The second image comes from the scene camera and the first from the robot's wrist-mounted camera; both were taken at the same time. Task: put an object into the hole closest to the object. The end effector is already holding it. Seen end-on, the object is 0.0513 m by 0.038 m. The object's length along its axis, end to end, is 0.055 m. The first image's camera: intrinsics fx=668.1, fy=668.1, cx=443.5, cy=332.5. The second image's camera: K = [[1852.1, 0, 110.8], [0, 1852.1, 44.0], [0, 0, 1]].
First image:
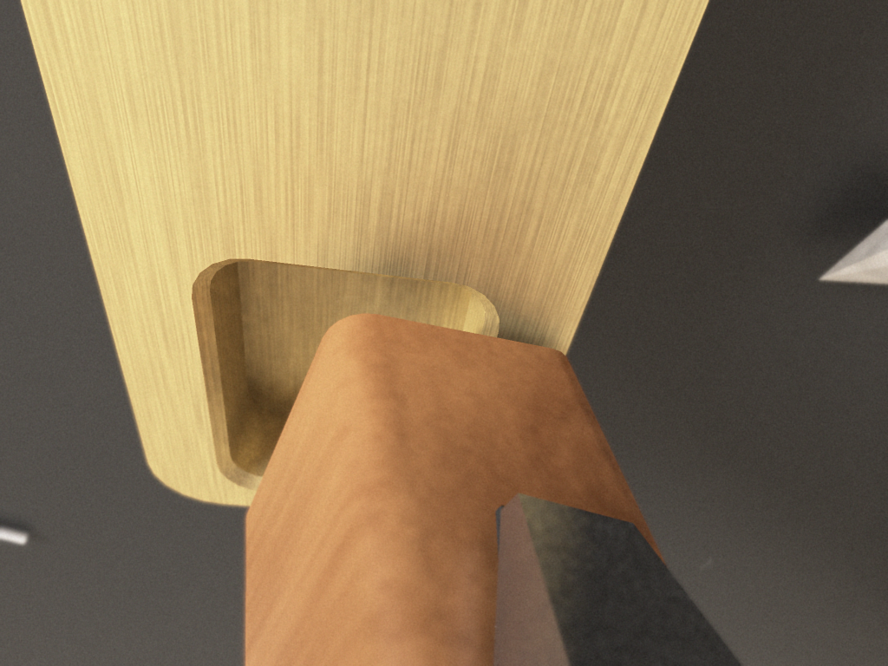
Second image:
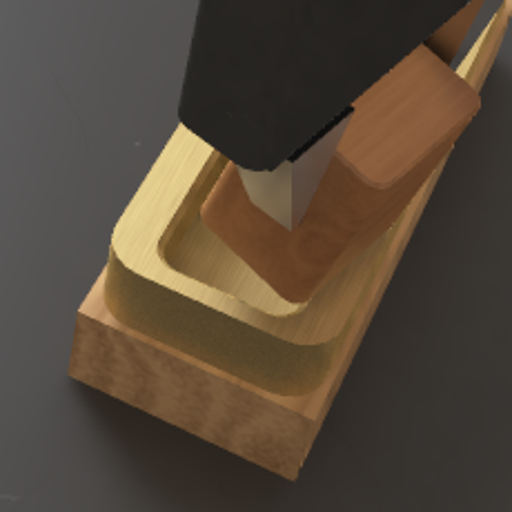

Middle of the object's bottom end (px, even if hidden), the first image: (399, 444)
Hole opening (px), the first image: (342, 404)
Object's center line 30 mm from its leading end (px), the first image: (437, 632)
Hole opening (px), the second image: (261, 220)
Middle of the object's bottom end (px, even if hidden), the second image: (298, 216)
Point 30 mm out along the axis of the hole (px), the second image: (279, 150)
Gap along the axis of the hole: 7.3 mm
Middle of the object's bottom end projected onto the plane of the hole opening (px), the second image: (293, 232)
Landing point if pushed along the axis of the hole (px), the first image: (401, 408)
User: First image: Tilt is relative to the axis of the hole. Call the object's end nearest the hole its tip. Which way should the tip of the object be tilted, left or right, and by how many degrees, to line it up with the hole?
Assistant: Right, 12 degrees
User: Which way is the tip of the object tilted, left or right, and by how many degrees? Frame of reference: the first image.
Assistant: Left, 12 degrees
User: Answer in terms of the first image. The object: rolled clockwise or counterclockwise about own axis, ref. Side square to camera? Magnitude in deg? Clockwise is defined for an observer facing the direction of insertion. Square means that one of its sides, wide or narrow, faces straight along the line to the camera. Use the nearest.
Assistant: Clockwise, 29°
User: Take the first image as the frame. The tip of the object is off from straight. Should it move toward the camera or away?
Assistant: toward
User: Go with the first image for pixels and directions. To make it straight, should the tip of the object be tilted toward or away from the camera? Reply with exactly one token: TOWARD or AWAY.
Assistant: TOWARD
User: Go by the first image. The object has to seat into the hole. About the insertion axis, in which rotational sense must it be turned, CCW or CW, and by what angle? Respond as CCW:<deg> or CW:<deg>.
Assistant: CCW:16
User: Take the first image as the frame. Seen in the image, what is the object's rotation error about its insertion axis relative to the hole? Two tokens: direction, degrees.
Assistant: clockwise 16
